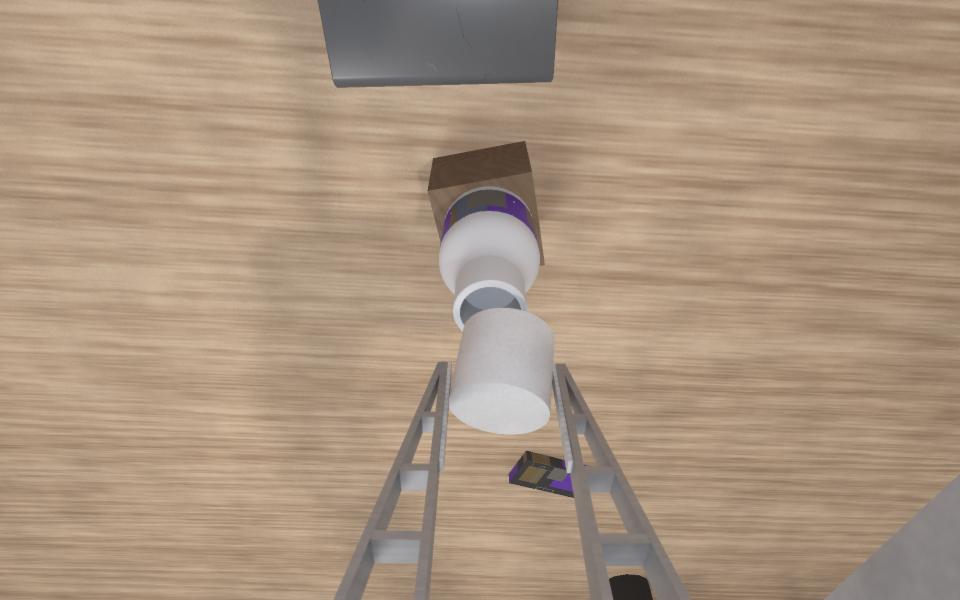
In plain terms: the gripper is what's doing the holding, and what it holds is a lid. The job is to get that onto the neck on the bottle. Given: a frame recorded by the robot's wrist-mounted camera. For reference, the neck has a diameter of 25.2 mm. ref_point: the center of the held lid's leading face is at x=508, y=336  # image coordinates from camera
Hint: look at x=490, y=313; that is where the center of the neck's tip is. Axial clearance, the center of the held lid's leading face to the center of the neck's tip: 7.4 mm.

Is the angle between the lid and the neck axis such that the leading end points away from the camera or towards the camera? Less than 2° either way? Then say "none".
Towards
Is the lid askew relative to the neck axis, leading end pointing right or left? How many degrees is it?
8.9° right
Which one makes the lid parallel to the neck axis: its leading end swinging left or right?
Left
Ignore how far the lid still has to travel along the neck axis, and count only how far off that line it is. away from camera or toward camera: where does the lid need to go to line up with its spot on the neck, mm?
toward camera, 4.8 mm
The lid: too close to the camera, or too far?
Too far
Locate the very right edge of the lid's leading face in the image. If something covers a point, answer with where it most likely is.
x=554, y=340
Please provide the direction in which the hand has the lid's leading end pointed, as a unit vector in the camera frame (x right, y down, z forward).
[0.14, -0.75, 0.65]
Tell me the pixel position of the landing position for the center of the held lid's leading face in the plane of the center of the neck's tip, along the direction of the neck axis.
x=507, y=323
